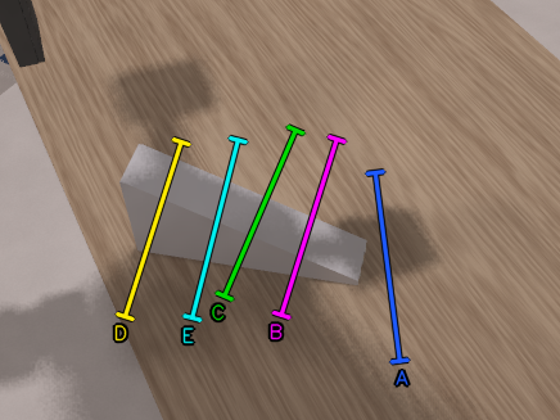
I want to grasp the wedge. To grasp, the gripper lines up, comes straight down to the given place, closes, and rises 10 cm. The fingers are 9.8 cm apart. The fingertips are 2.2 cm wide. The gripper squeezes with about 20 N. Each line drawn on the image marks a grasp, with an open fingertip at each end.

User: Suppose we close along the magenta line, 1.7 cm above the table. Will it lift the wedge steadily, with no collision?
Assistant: No.
